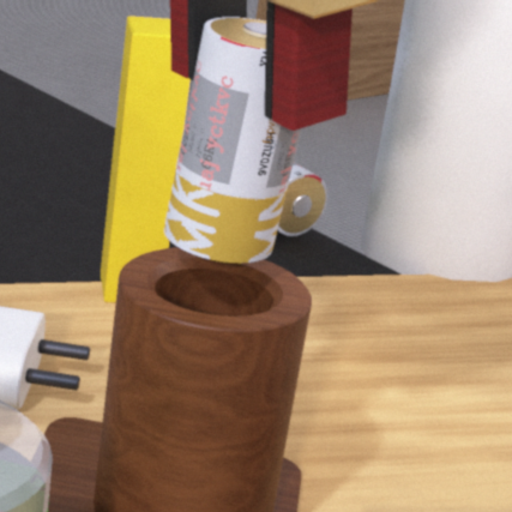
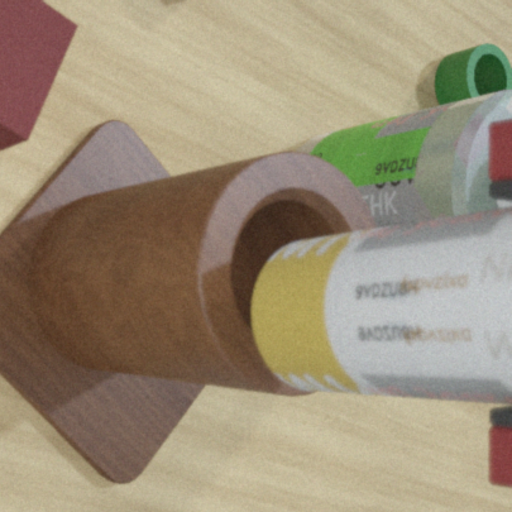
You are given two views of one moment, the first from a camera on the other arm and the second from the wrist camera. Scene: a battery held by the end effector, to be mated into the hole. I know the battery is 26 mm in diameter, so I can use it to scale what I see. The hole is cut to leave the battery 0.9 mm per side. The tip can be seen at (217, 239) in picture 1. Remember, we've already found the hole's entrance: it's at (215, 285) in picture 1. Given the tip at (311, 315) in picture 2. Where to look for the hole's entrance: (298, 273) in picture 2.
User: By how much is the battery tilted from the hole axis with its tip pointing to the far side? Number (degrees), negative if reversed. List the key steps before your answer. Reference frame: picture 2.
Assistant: If it were straight, the battery would be seen about 46° from end-on
It's seen about 44° from end-on
Its rear end leans 46 - 44 = 2° to the near side, so its tip points to the far side
=> 2
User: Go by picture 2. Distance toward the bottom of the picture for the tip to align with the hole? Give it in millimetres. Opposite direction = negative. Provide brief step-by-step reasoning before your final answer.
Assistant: Tip at (311, 315), hole at (298, 273)
Gap along the axis ≈ 7.8 mm
Pushed straight in, it lands at (277, 314)
Its miss has a component of 40.6 px toward the bottom of the picture
Scale that way ≈ 5.48 px/mm
Offset = 40.6 / 5.48 = 7.4 mm
=> -7.4
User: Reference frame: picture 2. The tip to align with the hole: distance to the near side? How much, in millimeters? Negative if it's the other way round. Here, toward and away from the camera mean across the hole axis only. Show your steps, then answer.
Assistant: Picture 2: tip at (311, 315), hole at (298, 273)
Picture 1: tip at (217, 239), hole at (215, 285)
Let g be the gap along the axis, d the offset away from picture 2's camera, and s the offset downward in picture 2
s ≈ 7.4 mm
In picture 2 it looks 1.8 mm out along the axis: 0.71 g + 0.7 d - 0.02 s = 1.8
In picture 1 it looks 10.8 mm out along the axis: 0.91 g - 0.27 d + 0.31 s = 10.8
Solving: g = 7.8 mm, d = -5.1 mm
=> -5.1
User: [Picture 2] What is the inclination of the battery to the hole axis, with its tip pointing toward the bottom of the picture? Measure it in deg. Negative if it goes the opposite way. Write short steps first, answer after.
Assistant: Tip at (311, 315)
30 mm back along its center line: (472, 307)
If it were straight, that would be at (479, 318)
The difference has a component of 10.7 px toward the top of the picture
At about 7.21 px/mm, that's 10.7 / 7.21 = 1.5 mm
Its rear end leans asin(1.5 / 30) = 3° that way, so its tip points toward the bottom of the picture
=> 3
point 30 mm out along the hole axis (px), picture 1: (232, 164)
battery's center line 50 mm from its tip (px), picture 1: (263, 33)
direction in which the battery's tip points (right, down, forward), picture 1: [-0.14, 0.87, 0.47]
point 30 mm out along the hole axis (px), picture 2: (451, 267)
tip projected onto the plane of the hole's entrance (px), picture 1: (213, 269)
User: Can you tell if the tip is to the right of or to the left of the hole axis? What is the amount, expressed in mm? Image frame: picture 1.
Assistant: left, 0.9 mm
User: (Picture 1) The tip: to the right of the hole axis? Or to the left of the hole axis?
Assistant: left
